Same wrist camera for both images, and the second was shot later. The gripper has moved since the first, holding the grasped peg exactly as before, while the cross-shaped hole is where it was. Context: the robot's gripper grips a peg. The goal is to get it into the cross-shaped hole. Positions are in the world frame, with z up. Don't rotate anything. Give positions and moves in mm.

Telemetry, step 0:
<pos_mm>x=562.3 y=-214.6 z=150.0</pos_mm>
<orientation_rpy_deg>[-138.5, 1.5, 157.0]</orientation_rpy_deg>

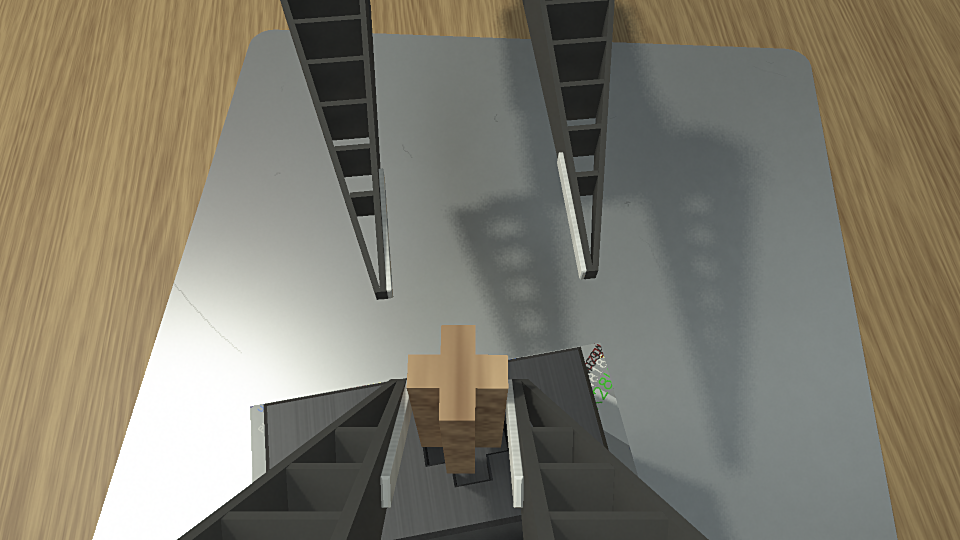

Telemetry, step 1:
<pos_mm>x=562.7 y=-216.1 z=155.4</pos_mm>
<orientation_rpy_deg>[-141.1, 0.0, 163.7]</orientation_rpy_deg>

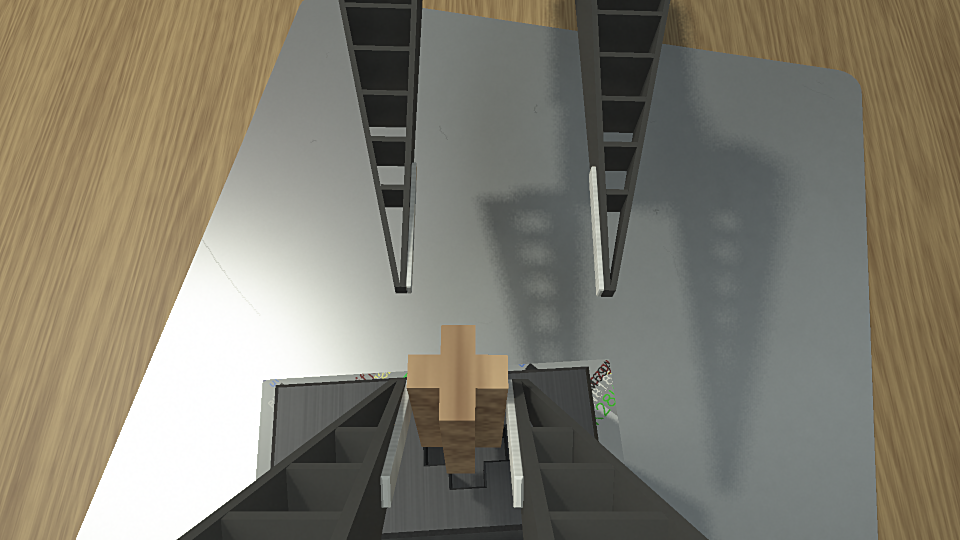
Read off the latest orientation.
[-141.1, 0.0, 163.7]

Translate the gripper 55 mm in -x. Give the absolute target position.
x=507.7 y=-216.1 z=155.4
